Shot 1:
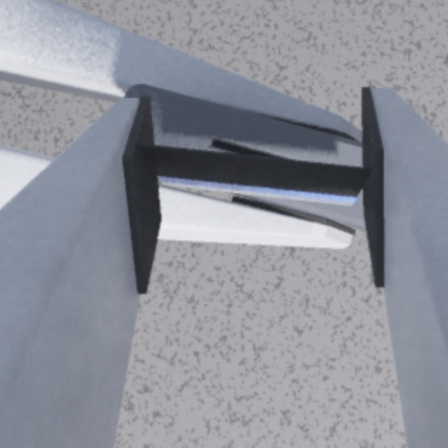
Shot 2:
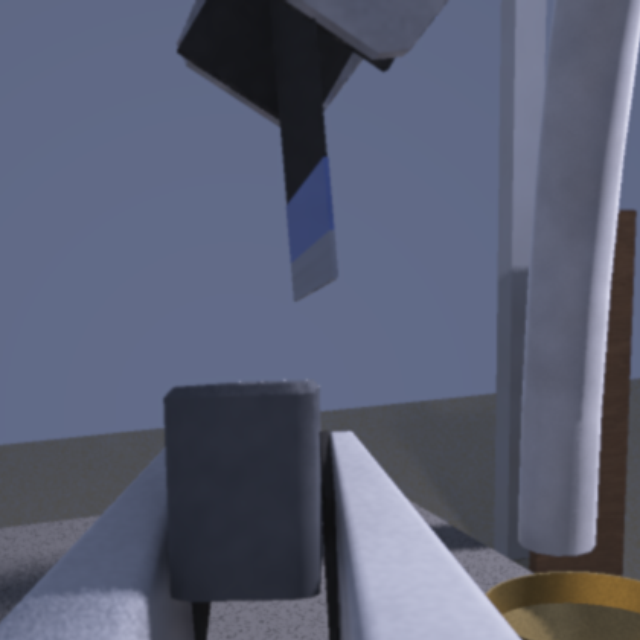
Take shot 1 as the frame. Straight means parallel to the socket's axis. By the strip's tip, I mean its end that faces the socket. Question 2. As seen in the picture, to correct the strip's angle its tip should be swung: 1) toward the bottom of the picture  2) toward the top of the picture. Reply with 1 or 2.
2

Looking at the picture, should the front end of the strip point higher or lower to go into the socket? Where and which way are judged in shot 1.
higher

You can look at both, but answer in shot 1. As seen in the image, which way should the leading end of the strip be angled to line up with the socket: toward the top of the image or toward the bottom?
top

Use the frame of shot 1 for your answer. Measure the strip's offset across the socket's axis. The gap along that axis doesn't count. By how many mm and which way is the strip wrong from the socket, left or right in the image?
5.5 mm left

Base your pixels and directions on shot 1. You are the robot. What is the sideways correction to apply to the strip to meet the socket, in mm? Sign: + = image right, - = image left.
+5.5 mm

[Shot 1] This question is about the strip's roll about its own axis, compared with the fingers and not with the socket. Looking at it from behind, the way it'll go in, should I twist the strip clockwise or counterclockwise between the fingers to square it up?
counterclockwise

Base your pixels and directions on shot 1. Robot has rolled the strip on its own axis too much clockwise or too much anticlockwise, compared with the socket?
anticlockwise

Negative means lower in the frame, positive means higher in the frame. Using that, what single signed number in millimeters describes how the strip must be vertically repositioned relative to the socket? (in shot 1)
+4.6 mm

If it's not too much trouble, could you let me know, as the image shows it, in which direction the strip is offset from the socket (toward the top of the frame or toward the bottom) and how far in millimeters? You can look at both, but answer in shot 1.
Toward the bottom of the frame, 4.6 mm
